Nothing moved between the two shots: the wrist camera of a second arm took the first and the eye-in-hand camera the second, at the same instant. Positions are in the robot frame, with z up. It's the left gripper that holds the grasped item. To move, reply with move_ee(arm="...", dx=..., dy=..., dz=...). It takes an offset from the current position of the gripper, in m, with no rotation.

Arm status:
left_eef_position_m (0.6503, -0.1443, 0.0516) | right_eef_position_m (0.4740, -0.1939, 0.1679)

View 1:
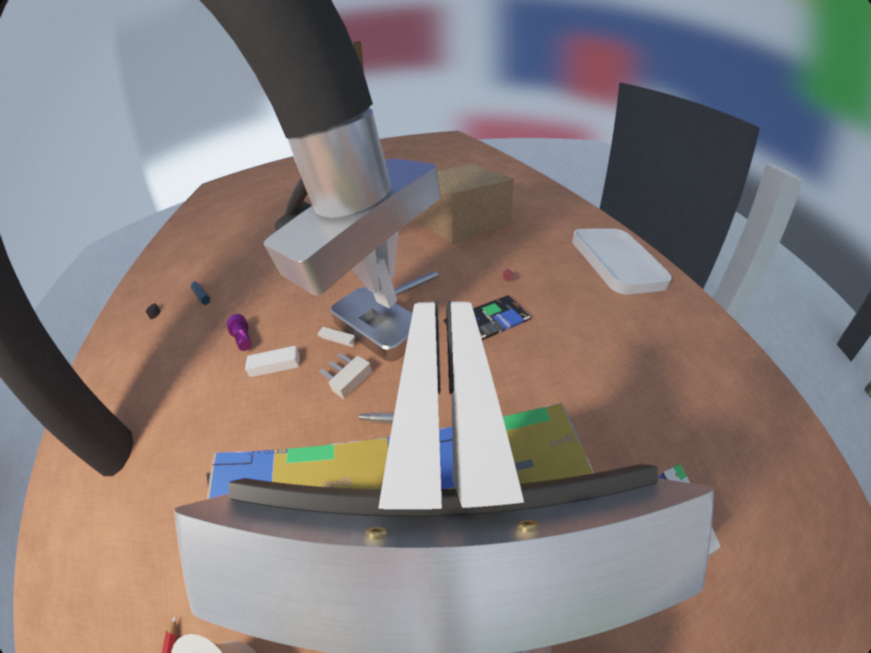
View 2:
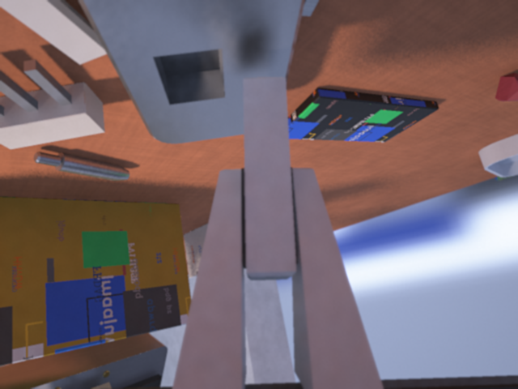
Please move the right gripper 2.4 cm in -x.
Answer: move_ee(arm="right", dx=-0.0240, dy=0.0000, dz=0.0000)
